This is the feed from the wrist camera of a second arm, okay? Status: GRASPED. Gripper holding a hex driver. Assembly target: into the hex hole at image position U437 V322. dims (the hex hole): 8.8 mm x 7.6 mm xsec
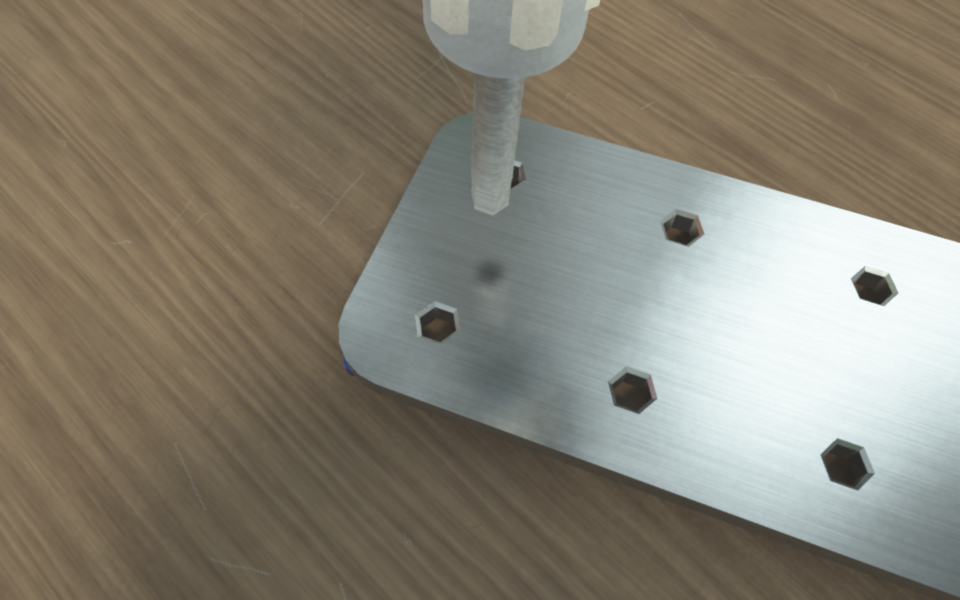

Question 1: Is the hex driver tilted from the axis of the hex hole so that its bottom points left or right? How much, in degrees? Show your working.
Bottom at (489, 199)
50 mm back along its center line: (503, 27)
If it were straight, that would be at (488, 11)
The difference has a component of 13.1 px right
At about 6.47 px/mm, that's 13.1 / 6.47 = 2.0 mm
Its upper end leans asin(2.0 / 50) = 2° that way, so its bottom points left
So: 2° left
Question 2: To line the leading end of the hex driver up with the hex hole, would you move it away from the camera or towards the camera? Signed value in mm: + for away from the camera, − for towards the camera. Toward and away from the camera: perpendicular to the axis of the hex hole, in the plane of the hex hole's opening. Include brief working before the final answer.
Bottom at (489, 199), hex hole at (437, 322)
Gap along the axis ≈ 15.6 mm
Pushed straight in, it lands at (489, 239)
Its miss has a component of 79.9 px away from the camera
Scale that way ≈ 3.84 px/mm
Offset = 79.9 / 3.84 = 20.8 mm
So: -20.8
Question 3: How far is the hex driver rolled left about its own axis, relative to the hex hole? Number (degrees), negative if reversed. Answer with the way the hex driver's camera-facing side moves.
0
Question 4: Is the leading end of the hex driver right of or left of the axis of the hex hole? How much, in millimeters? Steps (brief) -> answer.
Bottom at (489, 199), hex hole at (437, 322)
Gap along the axis ≈ 15.6 mm
Pushed straight in, it lands at (489, 239)
Its miss has a component of 57.9 px right
Scale that way ≈ 4.41 px/mm
Offset = 57.9 / 4.41 = 13.1 mm
So: 13.1 mm right
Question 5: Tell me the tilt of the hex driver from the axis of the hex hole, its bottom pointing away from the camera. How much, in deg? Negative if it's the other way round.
4
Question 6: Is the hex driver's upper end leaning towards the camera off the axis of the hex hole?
Yes
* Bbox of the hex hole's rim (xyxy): [419, 305, 455, 339]
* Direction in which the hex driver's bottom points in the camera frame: [-0.04, 0.41, 0.91]
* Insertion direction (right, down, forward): [0.00, 0.47, 0.88]
